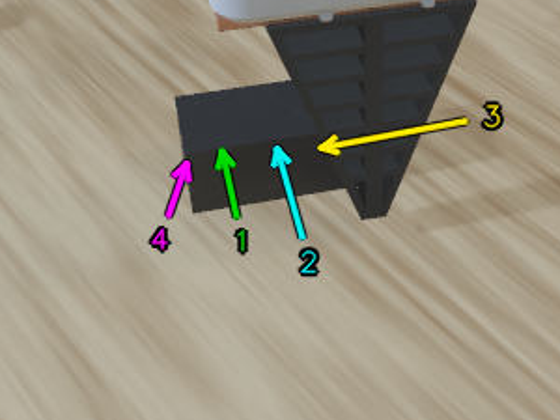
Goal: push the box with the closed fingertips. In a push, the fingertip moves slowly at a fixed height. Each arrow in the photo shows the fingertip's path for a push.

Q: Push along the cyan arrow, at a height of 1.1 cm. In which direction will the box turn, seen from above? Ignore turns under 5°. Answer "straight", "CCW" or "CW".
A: straight
